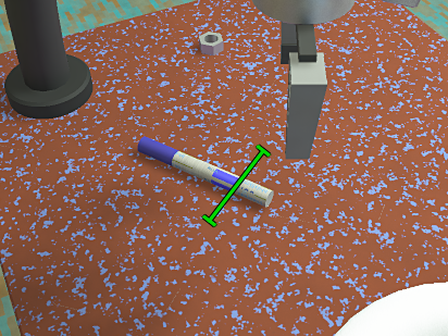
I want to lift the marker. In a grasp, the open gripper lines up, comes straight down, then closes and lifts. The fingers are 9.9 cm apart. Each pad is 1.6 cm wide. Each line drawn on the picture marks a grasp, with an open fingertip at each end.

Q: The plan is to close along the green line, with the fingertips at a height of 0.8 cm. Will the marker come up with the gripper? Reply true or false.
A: true
